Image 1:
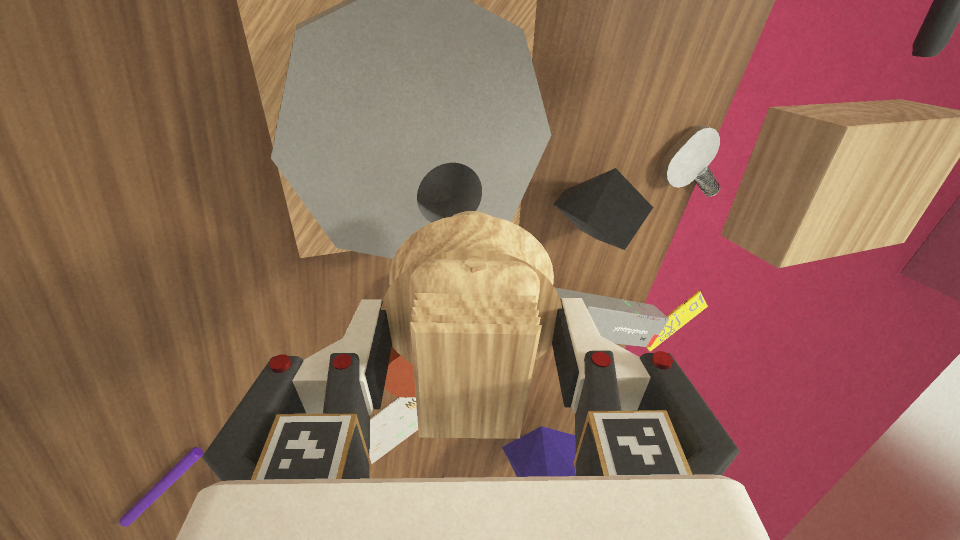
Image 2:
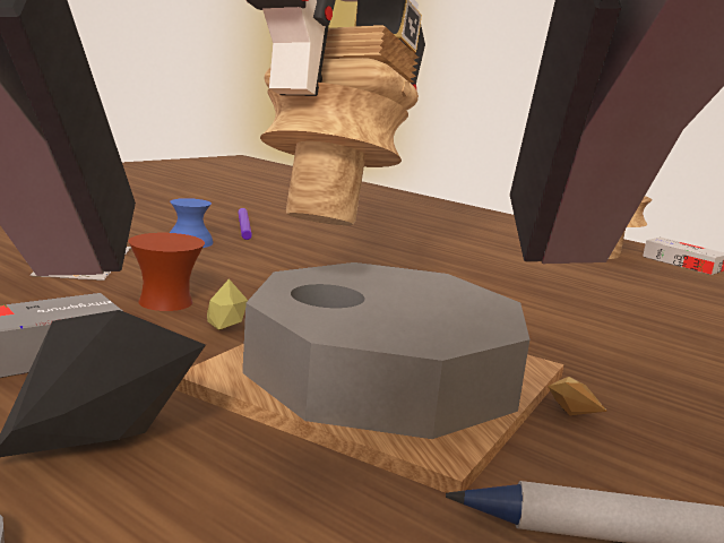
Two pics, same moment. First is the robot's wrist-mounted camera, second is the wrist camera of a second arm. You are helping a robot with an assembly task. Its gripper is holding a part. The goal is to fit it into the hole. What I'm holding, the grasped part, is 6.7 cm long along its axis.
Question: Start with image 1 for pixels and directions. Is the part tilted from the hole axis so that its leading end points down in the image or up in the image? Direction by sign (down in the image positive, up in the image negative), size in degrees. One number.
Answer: -5
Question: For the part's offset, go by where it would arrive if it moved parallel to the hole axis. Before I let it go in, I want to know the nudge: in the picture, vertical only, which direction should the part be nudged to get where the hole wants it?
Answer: Up
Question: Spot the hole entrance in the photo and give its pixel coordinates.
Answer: [450, 195]
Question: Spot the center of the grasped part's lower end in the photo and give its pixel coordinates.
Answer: [471, 240]
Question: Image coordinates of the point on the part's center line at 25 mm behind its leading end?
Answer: [471, 283]
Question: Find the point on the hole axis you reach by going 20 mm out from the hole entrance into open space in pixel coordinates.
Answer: [464, 215]
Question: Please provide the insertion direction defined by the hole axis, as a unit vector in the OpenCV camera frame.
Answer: [-0.33, -0.53, 0.78]
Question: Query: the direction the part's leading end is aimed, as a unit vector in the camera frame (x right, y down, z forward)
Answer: [-0.01, -0.63, 0.77]
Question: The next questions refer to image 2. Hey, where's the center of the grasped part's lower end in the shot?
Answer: [320, 219]
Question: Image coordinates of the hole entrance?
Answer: [327, 295]
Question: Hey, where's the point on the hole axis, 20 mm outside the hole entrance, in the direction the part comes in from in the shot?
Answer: [332, 244]
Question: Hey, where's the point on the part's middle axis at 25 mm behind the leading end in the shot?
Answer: [330, 152]
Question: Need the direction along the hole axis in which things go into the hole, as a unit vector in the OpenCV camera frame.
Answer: [-0.09, 0.96, 0.28]
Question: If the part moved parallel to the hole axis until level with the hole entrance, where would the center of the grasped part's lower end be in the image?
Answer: [314, 291]
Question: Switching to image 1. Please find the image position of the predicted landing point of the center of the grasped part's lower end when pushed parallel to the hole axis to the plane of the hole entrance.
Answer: [450, 209]
